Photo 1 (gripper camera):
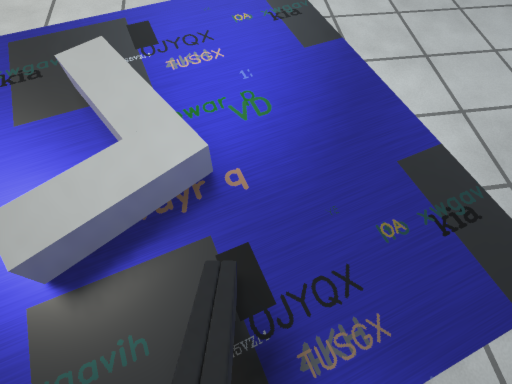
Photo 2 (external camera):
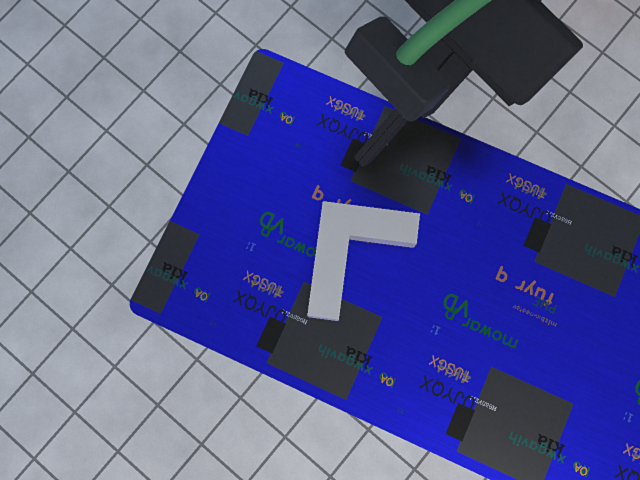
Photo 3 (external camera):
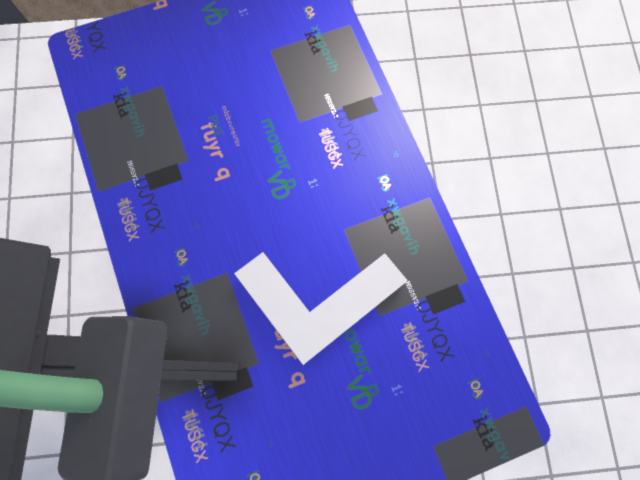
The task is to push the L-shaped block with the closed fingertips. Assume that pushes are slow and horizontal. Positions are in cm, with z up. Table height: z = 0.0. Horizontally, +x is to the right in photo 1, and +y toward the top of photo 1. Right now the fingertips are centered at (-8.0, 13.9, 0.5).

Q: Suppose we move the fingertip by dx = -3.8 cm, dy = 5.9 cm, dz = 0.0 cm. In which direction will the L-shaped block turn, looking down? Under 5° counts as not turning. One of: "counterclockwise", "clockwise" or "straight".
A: counterclockwise

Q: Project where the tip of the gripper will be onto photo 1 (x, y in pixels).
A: (146, 147)

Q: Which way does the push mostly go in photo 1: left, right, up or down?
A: up
